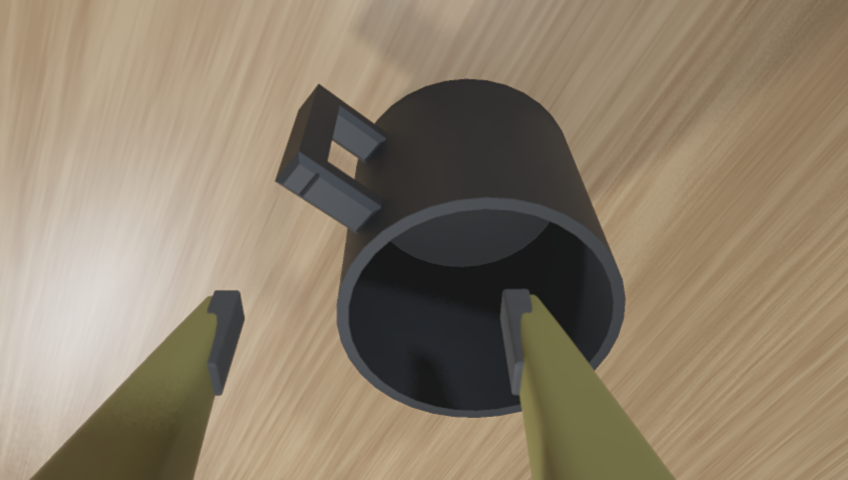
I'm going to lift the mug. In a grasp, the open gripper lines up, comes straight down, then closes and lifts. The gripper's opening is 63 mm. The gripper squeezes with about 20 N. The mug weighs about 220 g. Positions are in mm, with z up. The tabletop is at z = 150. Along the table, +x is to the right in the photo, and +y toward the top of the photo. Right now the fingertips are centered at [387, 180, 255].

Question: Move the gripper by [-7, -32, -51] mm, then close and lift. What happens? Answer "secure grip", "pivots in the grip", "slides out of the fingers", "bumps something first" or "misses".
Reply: secure grip
